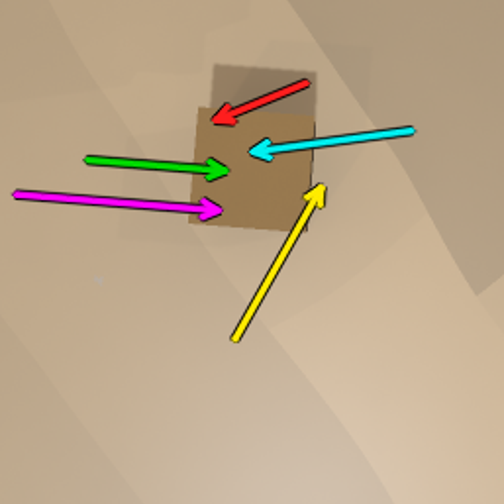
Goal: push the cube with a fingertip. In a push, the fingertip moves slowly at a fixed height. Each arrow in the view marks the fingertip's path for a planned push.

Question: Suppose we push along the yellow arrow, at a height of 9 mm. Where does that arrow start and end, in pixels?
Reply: From (235, 339) to (321, 187)

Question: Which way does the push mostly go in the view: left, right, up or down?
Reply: up

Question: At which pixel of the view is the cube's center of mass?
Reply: (257, 173)

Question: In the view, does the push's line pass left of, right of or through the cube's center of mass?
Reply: Right of it

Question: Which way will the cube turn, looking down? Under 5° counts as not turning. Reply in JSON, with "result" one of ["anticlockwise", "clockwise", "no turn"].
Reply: {"result": "anticlockwise"}
